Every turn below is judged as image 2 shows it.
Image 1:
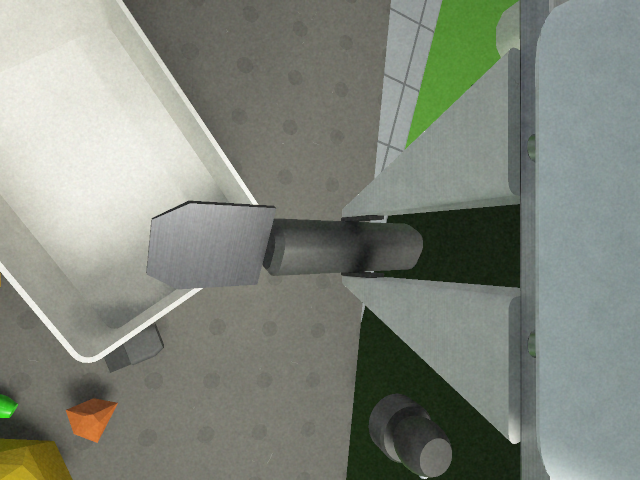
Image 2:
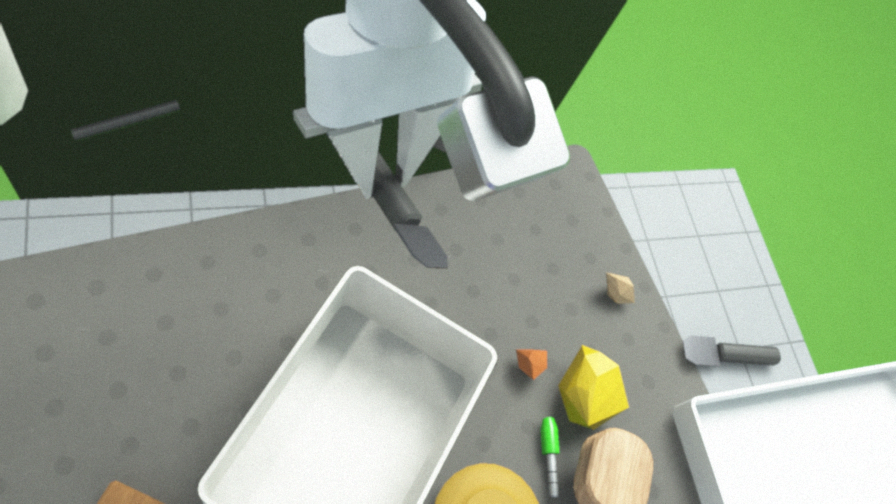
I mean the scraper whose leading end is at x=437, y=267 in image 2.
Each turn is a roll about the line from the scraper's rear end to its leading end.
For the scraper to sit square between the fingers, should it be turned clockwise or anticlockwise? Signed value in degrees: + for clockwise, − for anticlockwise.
-30

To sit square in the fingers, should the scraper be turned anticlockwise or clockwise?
anticlockwise
